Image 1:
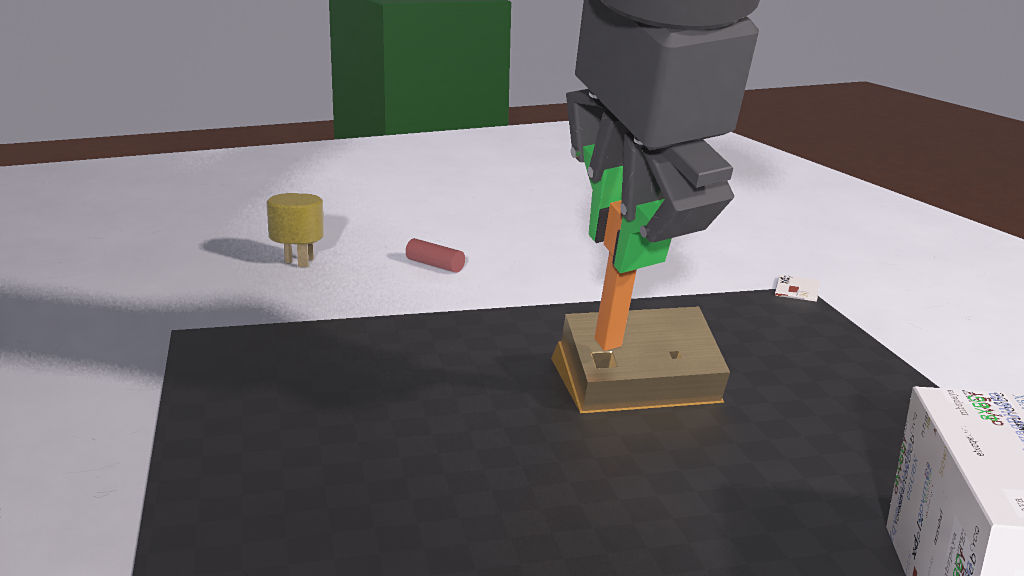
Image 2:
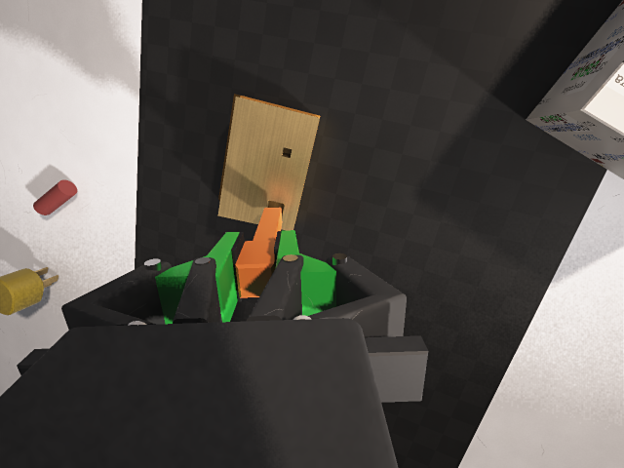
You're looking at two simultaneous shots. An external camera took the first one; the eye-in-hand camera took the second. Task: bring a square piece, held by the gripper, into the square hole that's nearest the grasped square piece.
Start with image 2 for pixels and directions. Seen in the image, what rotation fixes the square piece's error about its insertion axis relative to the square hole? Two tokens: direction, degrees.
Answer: clockwise 15
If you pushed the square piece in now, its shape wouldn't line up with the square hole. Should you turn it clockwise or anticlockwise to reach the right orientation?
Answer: Turn it clockwise.
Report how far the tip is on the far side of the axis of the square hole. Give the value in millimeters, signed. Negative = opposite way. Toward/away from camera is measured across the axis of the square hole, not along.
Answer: 0.0
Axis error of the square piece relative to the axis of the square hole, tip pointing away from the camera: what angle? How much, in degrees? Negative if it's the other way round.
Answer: -1
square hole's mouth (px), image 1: (604,359)
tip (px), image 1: (607,342)
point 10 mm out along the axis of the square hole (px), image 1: (607,343)
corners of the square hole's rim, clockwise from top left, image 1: (591,352), (612,351), (617,366), (596,367)
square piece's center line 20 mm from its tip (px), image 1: (614,309)
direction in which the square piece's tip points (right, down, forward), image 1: [-0.07, 0.76, 0.65]
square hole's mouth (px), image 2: (274,210)
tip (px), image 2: (273,215)
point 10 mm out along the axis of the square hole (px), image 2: (273,215)
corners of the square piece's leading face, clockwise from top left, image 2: (264,207), (281,207), (282,223), (265,223)
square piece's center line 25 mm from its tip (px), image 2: (269,231)
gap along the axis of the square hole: 10.9 mm
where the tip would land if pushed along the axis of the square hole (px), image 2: (274,210)
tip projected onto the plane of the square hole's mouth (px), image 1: (604,359)
